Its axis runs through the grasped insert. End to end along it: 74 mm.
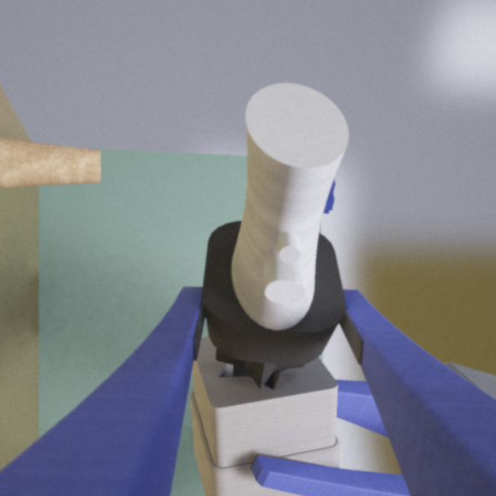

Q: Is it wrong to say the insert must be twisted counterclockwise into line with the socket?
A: No
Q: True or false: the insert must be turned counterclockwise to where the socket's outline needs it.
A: True
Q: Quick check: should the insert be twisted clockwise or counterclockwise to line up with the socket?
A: counterclockwise
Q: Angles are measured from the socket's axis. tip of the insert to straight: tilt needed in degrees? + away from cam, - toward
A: -17°
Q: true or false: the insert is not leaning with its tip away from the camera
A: false
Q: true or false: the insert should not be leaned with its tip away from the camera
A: true
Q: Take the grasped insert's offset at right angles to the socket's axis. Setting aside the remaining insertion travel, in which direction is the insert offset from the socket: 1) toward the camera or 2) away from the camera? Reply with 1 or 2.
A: 1
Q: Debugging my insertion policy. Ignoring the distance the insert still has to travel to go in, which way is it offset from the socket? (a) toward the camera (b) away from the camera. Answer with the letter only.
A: a
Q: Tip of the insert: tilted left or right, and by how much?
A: Left by 7°
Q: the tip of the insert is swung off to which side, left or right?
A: left
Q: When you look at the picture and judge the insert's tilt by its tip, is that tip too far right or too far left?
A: The tip is too far left.
